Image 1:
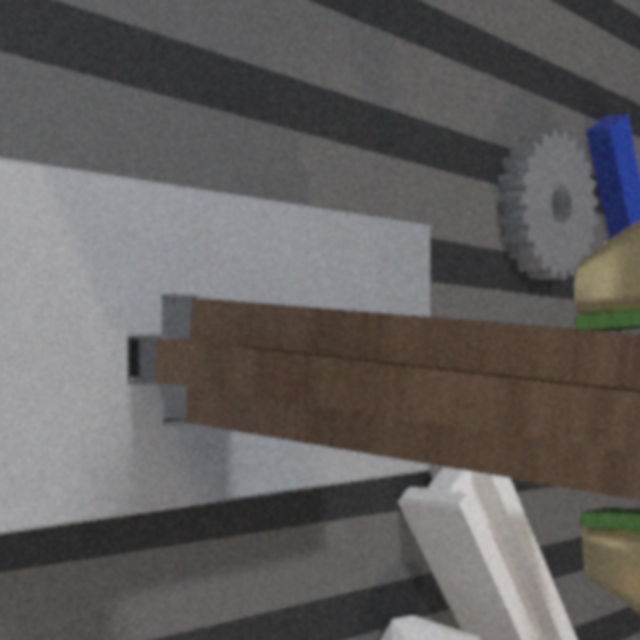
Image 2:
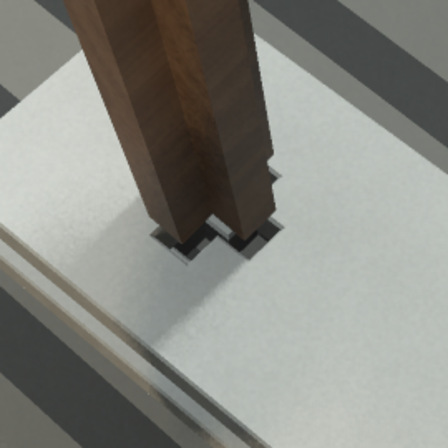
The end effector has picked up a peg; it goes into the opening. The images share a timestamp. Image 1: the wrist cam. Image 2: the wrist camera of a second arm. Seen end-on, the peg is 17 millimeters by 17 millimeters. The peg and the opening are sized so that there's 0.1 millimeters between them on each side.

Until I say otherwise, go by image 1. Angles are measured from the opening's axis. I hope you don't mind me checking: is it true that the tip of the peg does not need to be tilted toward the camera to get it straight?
Yes
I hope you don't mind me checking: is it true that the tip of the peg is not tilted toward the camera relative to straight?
No
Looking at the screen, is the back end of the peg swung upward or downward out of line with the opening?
downward
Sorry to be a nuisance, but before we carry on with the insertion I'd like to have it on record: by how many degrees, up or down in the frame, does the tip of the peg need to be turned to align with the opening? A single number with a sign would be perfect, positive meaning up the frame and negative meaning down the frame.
-4°
